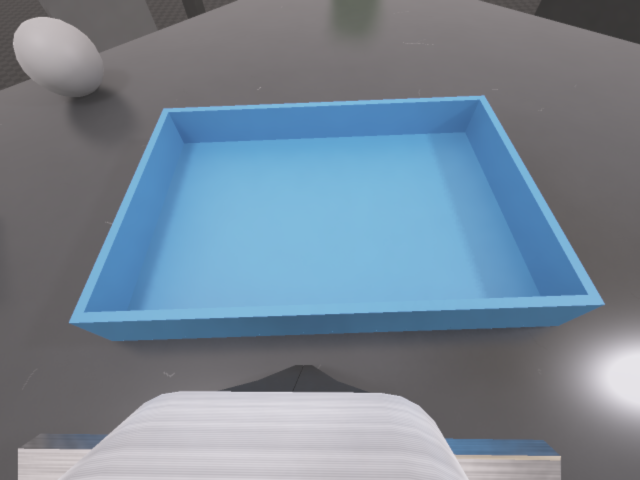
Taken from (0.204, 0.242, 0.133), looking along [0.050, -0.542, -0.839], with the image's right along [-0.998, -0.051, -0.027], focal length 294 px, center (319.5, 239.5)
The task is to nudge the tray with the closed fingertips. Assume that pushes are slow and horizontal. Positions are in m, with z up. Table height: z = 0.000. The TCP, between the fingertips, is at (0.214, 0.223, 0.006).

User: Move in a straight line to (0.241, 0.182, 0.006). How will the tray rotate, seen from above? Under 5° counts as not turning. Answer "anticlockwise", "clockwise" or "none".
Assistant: clockwise
